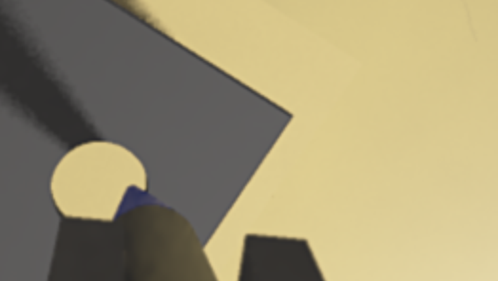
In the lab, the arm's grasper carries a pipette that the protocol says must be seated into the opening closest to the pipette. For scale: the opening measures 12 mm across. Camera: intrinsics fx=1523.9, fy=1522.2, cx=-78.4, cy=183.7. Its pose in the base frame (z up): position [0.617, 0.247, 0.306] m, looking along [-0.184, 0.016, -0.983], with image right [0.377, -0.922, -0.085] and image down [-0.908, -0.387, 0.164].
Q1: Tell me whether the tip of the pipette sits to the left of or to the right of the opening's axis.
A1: right

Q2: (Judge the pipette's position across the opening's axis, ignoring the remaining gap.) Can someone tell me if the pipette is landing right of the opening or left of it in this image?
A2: It's landing right of it.

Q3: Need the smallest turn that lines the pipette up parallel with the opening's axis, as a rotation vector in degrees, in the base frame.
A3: [0, 0, 0]

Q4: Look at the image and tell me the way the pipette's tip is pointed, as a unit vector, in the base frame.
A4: [0.00, 0.00, -1.00]

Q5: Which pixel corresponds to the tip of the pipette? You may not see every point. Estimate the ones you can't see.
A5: [132, 192]

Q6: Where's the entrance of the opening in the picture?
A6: [99, 190]

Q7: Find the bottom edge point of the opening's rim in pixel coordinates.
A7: [98, 237]

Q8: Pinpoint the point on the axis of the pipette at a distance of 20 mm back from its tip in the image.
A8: [141, 222]

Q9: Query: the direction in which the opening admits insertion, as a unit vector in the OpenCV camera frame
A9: [0.09, -0.16, 0.98]

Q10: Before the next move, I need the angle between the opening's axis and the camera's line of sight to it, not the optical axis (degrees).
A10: 10

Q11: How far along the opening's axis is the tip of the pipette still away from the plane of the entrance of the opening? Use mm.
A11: Can't tell exactly when looking along the axis: about 0 to 11 mm. A side view would help.

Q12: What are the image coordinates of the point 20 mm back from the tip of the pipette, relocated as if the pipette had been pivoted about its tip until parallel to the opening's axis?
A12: [141, 222]

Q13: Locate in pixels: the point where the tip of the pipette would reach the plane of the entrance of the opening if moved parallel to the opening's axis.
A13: [132, 192]
